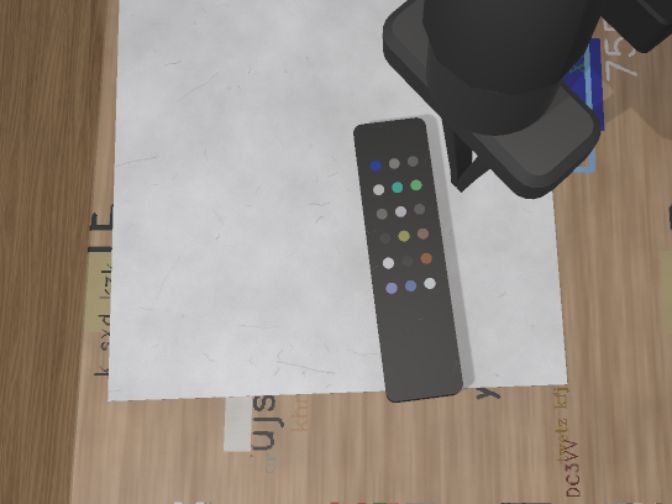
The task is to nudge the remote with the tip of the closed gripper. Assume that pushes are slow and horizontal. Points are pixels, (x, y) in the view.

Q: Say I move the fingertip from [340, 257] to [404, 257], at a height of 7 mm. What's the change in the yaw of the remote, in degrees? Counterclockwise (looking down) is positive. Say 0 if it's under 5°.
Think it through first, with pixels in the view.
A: In the view, it goes mostly right.
The center of mass is at [406, 257].
The push's line passes through the center of mass.
Pushing right, through the center of mass, slides it with almost no turn.
Answer: 0
